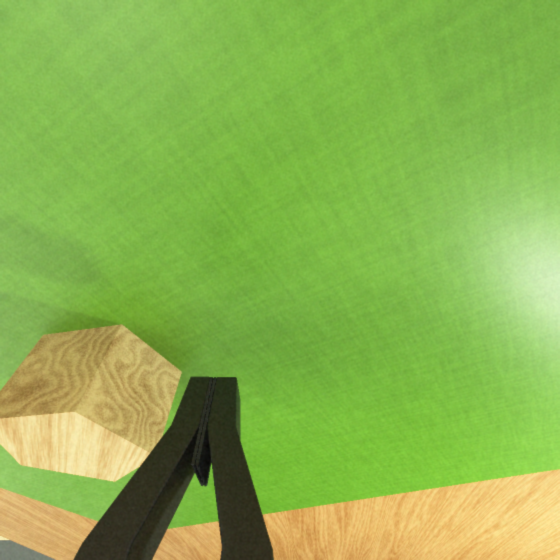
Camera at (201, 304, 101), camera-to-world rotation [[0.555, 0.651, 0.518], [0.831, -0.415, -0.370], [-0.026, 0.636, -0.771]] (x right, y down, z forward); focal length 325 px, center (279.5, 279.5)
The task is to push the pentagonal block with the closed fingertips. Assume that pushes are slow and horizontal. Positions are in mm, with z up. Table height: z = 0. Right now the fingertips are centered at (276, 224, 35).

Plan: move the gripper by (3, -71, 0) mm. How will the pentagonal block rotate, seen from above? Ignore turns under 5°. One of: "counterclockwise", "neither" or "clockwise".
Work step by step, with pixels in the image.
The push goes from (216, 389) to (101, 439).
In the image, it goes mostly left.
The center of mass is at (94, 403). Projected to the push's height, it's at (79, 433).
The push's line passes below the center of mass.
Pushing left, below the center of mass, turns it clockwise.
Answer: clockwise

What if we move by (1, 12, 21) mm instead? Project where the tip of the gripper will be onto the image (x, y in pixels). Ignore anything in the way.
(238, 441)
